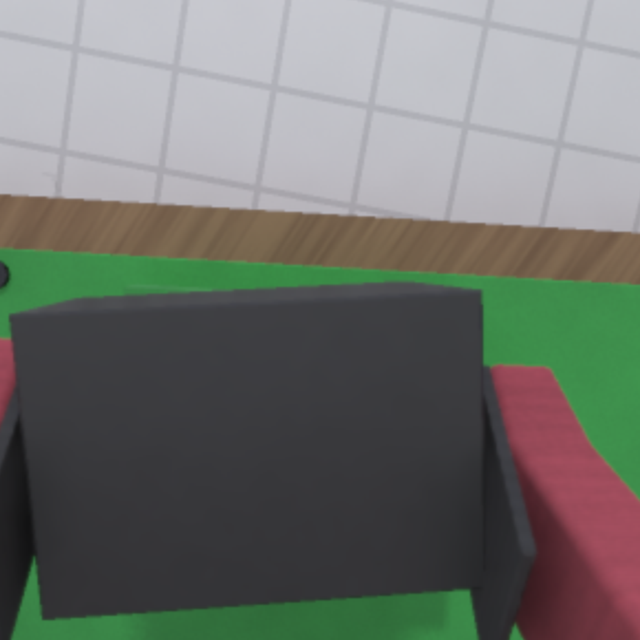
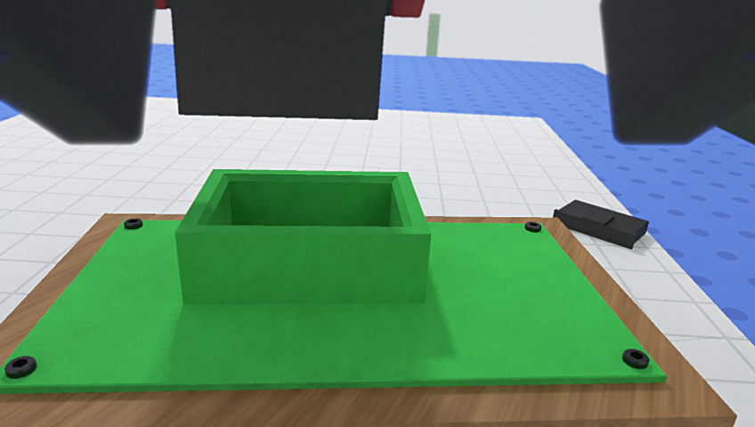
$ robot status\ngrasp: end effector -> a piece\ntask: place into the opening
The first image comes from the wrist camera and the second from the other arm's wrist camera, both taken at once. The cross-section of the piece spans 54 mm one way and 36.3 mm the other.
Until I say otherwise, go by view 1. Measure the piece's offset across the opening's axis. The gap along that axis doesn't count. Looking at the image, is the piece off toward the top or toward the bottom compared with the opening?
It's off toward the top of the image.
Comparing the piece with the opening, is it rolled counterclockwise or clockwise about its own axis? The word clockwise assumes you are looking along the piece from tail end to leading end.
counterclockwise
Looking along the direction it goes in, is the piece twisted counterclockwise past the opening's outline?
Yes.
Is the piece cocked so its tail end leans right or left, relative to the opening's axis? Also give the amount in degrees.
right, 2°
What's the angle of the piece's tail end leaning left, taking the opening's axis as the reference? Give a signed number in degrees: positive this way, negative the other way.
-2
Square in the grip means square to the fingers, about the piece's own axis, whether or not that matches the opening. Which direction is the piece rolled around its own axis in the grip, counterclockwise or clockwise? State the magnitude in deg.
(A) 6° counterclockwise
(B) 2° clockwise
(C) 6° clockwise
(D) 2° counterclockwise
A
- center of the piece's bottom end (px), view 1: (250, 397)
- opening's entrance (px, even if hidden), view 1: (294, 426)
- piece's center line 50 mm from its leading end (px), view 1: (258, 454)
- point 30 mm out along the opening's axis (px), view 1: (300, 456)
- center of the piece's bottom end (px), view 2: (280, 103)
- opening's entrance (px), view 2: (309, 197)
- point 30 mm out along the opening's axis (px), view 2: (308, 101)
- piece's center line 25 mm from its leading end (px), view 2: (280, 16)
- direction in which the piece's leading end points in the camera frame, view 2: [-0.07, 0.92, 0.39]
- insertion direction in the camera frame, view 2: [-0.04, 0.91, 0.40]
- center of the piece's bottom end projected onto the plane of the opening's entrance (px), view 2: (282, 186)
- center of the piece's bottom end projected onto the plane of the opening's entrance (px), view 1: (251, 378)
